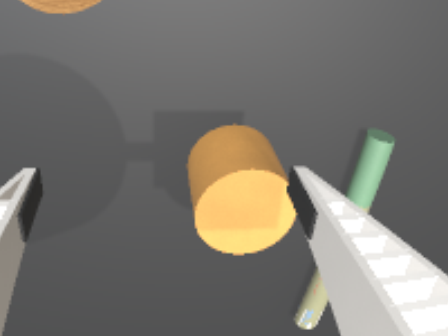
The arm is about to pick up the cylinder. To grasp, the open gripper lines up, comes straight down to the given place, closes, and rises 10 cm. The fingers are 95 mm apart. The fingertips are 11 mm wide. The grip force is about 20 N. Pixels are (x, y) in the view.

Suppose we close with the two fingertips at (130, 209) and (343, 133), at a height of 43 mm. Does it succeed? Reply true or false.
false
